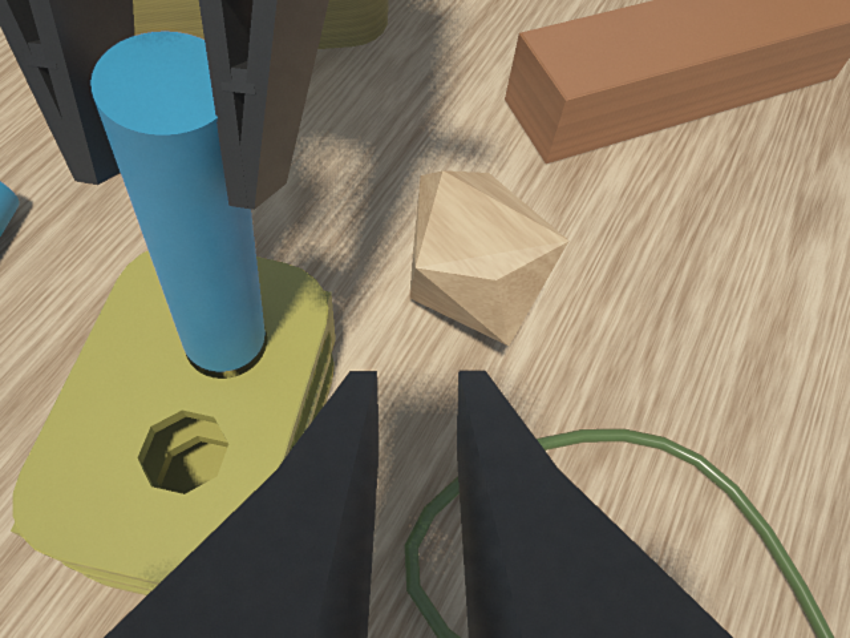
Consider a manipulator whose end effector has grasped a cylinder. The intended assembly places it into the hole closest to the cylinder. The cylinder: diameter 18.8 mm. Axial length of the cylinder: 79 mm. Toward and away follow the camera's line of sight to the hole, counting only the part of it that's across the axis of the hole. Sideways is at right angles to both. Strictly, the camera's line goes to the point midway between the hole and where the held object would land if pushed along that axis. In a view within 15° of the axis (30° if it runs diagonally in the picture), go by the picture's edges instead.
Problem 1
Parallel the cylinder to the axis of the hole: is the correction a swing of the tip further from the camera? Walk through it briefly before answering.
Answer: Tip at (223, 334)
50 mm back along its center line: (194, 206)
If it were straight, that would be at (172, 196)
The difference has a component of 15.3 px nearer to the camera
At about 4.61 px/mm, that's 15.3 / 4.61 = 3.3 mm
Its top leans asin(3.3 / 50) = 4° that way, so its tip points further from the camera
Final answer: no

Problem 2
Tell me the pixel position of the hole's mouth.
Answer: (226, 341)

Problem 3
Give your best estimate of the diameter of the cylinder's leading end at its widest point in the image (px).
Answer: 84 px

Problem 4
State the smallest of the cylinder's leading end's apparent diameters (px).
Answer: 72 px

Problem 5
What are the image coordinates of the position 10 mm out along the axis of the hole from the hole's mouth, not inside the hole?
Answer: (218, 321)

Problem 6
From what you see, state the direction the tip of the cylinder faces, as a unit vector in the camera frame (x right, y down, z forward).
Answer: [-0.15, 0.45, 0.88]

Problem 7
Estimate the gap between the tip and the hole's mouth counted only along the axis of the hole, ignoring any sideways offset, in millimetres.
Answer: 3.9 mm

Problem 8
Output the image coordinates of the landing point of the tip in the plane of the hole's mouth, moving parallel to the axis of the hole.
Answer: (226, 341)
